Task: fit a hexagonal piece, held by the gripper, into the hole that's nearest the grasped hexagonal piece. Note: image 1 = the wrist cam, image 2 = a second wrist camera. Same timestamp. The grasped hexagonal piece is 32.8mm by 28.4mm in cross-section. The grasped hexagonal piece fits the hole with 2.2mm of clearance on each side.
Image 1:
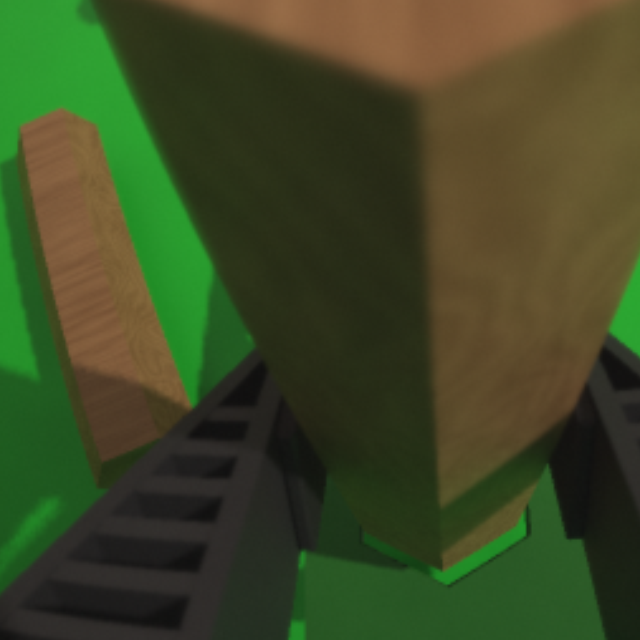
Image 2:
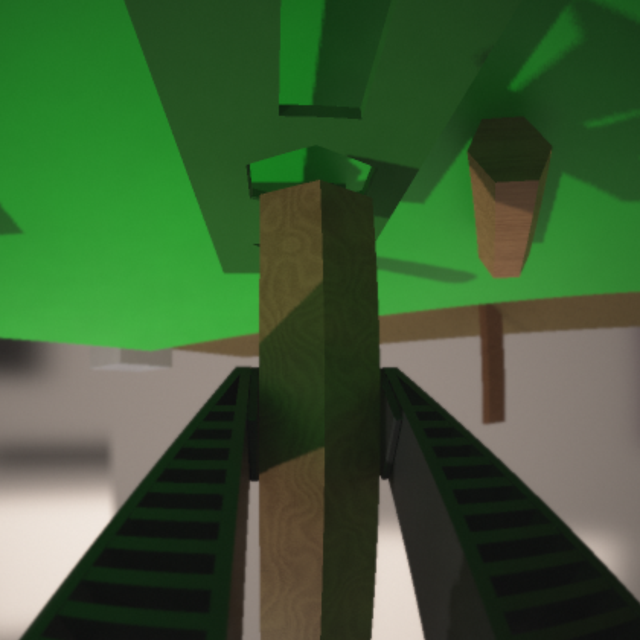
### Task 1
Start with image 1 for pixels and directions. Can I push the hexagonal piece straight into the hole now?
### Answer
Yes. It's lined up and straight, so slide it straight in.

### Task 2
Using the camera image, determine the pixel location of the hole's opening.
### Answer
[443, 494]

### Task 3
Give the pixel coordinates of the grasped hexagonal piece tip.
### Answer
[438, 489]

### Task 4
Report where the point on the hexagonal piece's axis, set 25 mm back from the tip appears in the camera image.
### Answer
[437, 455]

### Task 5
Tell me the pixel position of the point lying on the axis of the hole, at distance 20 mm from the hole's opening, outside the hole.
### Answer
[442, 470]

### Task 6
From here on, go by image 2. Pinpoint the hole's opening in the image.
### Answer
[310, 183]

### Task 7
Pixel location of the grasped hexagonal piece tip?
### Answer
[314, 208]

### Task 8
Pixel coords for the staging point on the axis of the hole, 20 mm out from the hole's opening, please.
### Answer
[311, 248]

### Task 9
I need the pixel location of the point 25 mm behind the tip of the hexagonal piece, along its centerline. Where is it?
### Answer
[316, 297]

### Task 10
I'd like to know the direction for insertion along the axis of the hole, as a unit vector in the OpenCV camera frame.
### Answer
[0.00, -1.00, 0.02]

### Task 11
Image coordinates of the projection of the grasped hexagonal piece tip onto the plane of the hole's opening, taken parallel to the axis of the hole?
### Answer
[313, 181]

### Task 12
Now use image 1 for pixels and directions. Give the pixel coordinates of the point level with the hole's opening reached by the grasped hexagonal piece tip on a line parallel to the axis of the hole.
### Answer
[439, 498]

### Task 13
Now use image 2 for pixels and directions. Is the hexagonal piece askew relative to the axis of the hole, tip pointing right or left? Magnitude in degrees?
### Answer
0.0°
